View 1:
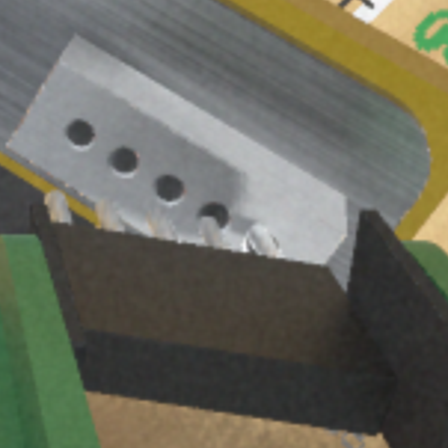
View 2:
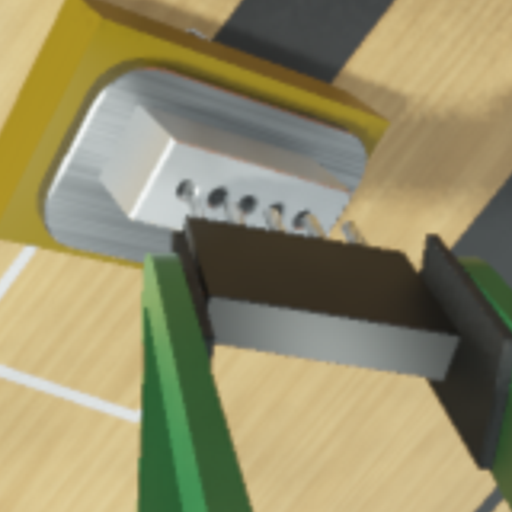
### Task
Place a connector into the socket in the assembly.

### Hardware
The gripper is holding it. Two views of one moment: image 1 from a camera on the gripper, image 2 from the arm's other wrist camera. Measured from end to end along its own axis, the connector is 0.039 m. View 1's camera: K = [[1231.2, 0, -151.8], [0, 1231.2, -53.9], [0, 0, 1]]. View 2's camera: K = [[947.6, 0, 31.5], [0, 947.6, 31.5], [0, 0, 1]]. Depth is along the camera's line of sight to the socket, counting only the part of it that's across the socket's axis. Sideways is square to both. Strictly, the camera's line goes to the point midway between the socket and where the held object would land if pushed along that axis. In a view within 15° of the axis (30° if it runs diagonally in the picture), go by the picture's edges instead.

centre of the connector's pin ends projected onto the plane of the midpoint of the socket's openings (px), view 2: (252, 196)
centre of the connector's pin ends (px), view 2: (270, 214)
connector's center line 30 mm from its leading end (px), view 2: (312, 305)
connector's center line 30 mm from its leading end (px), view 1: (210, 338)

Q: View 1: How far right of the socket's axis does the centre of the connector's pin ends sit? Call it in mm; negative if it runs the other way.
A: -0.6
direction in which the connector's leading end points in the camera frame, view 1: [0.00, -0.32, 0.95]

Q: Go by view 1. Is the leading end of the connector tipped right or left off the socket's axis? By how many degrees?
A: left, 21 degrees
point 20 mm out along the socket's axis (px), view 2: (305, 264)
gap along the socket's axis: 6.5 mm

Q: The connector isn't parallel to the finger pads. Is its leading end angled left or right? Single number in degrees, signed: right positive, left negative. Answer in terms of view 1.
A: 0
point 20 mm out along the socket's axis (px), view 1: (152, 243)
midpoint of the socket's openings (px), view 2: (247, 205)
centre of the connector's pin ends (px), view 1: (156, 216)
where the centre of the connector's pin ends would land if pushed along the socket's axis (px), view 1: (161, 199)

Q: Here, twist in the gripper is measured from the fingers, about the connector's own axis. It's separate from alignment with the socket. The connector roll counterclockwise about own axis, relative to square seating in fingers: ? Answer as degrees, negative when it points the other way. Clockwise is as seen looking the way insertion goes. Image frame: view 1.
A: -10

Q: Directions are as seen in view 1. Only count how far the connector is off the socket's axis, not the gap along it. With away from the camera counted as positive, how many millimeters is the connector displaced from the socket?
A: 2.1 mm

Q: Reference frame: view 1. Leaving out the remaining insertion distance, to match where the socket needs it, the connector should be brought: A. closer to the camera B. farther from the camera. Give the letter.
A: A

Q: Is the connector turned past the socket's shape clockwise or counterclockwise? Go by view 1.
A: counterclockwise

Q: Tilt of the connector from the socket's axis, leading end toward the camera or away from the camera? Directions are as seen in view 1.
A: toward

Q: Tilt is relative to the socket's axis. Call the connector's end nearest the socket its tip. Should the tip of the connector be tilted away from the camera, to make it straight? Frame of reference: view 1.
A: Yes
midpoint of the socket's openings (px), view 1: (168, 189)
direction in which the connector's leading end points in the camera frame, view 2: [0.00, -0.32, 0.95]

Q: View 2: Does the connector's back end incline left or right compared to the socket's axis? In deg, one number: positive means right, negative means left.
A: -11

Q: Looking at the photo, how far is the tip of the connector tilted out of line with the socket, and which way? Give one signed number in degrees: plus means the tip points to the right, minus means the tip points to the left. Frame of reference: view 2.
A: 11°

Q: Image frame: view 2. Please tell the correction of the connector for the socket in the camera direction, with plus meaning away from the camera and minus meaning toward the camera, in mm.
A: +0.7 mm

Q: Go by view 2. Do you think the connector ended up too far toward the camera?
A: Yes
